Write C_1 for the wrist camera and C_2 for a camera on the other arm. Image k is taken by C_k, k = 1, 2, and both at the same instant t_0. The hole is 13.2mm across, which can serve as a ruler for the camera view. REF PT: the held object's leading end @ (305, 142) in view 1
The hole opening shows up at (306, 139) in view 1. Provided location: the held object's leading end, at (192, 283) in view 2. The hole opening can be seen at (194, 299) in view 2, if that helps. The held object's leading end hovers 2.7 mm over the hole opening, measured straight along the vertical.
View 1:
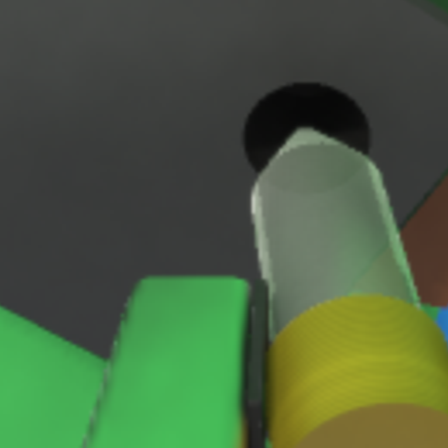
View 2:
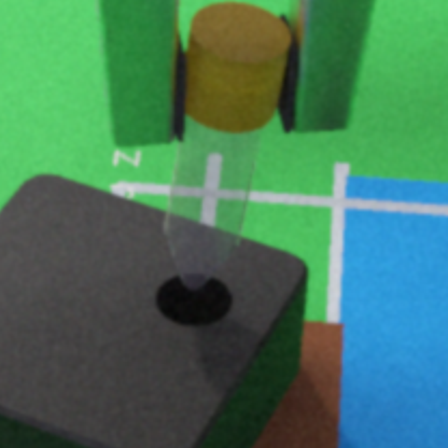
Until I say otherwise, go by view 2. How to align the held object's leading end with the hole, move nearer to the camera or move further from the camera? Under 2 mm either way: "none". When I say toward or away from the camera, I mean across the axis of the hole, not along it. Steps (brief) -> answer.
View 2: tip at (192, 283), hole at (194, 299)
View 1: tip at (305, 142), hole at (306, 139)
Let g be the gap along the axis, d the offset away from view 2's camera, and s the offset to the right in view 2
s ≈ -0.3 mm
In view 2 it looks 2.7 mm out along the axis: 0.72 g + 0.69 d = 2.7
In view 1 it looks 0.3 mm out along the axis: 0.48 g - 0.86 d + 0.15 s = 0.3
Solving: g = 2.7 mm, d = 1.1 mm
Answer: none
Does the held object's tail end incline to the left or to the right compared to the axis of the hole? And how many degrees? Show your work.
Tip at (192, 283)
50 mm back along its center line: (239, 35)
If it were straight, that would be at (201, 36)
The difference has a component of 37.9 px to the right
At about 6.71 px/mm, that's 37.9 / 6.71 = 5.6 mm
Its tail end leans asin(5.6 / 50) = 6° that way, so its tip points to the left
Answer: right, 6°
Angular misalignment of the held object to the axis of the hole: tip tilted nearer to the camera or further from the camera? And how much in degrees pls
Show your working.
If it were straight, the held object would be seen about 47° from end-on
It's seen about 48° from end-on
Its tail end leans 48 - 47 = 1° further from the camera, so its tip points nearer to the camera
Answer: nearer, 1°
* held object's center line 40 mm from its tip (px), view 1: (361, 391)
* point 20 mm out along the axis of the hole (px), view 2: (197, 209)
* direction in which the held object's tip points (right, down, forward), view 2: [-0.13, 0.65, 0.75]
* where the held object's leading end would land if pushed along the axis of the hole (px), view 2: (192, 294)
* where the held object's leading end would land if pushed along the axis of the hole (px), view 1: (305, 129)
